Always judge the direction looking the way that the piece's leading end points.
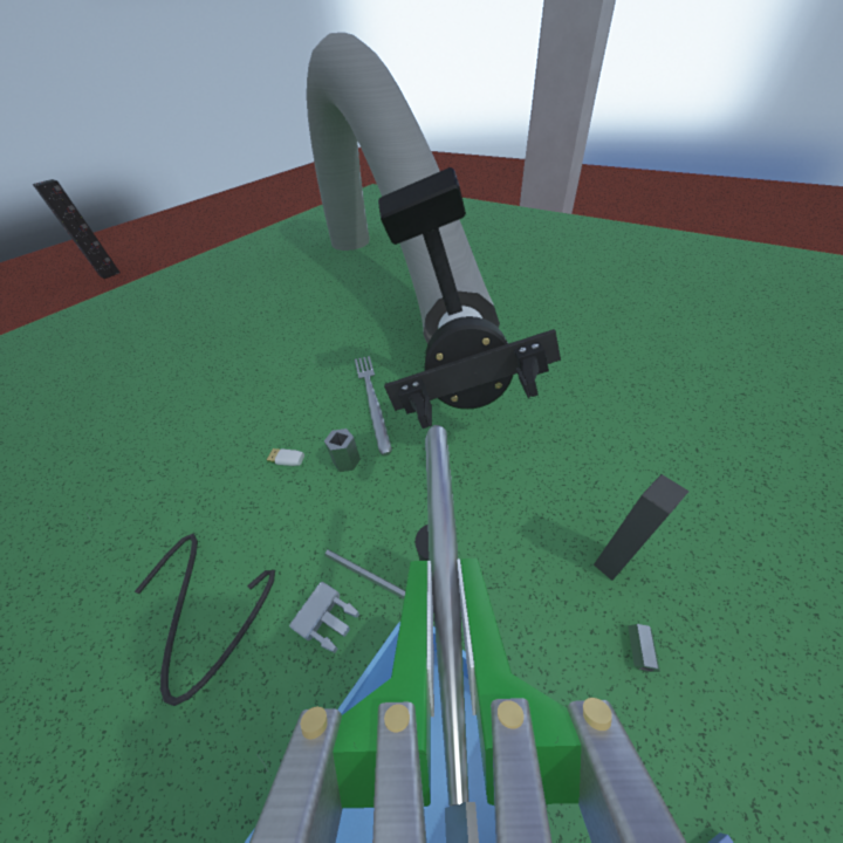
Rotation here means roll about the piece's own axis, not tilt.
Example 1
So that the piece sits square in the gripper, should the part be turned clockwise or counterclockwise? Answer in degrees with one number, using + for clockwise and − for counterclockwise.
-15
